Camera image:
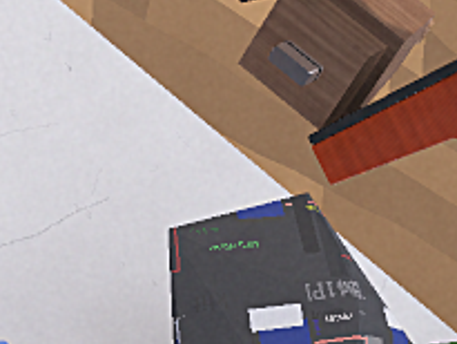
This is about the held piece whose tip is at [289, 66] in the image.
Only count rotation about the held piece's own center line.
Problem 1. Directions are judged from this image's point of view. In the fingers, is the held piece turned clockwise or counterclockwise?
counterclockwise
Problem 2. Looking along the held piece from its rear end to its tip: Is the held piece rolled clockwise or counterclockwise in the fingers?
clockwise
